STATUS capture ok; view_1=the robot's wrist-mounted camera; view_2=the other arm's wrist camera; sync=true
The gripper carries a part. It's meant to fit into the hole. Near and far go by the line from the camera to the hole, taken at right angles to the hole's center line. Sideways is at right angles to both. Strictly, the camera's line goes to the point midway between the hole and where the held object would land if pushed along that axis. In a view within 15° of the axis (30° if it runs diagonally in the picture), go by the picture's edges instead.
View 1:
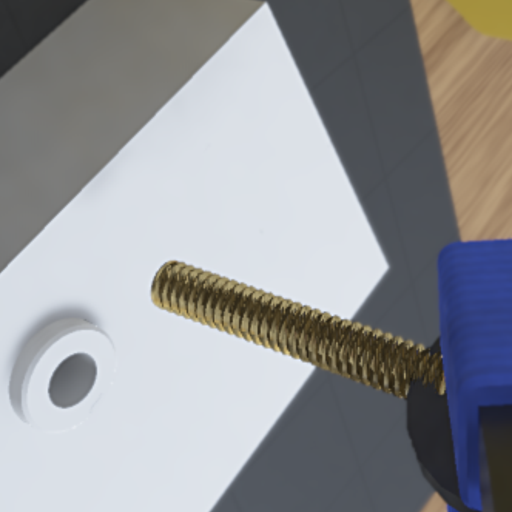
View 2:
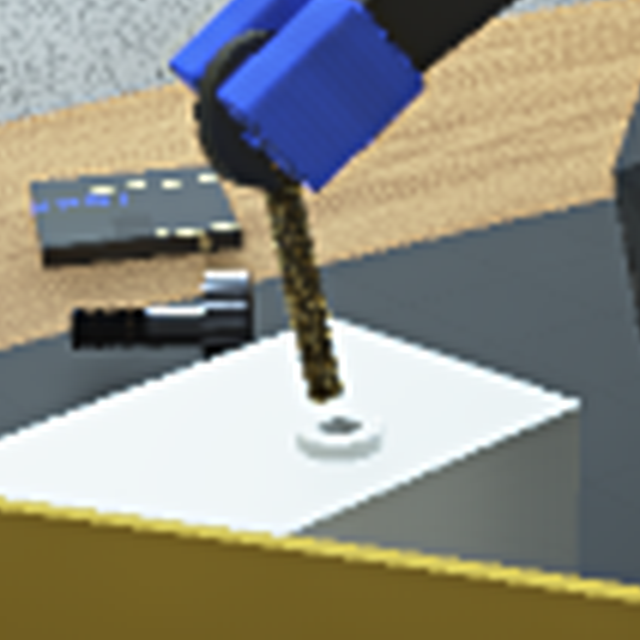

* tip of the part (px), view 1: (165, 283)
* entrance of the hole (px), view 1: (73, 380)
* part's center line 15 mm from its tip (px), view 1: (295, 329)
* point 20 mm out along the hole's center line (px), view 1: (205, 458)
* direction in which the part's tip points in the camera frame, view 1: [-0.87, -0.21, 0.45]
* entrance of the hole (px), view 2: (339, 426)
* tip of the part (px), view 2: (325, 396)
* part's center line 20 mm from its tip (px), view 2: (293, 245)
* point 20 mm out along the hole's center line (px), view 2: (336, 282)
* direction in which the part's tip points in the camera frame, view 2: [0.15, 0.82, 0.55]
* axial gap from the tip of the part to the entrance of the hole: 9.7 mm
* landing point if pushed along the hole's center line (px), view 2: (327, 468)
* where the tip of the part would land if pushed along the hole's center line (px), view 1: (103, 255)

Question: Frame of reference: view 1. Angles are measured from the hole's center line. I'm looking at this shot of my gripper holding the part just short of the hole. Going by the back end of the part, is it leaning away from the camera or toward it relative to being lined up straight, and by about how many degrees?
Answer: Away from the camera, 9°

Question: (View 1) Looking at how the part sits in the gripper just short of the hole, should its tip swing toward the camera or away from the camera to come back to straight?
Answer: Its tip should swing 9° away from the camera.

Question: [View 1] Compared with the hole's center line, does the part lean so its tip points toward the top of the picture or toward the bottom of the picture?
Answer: down
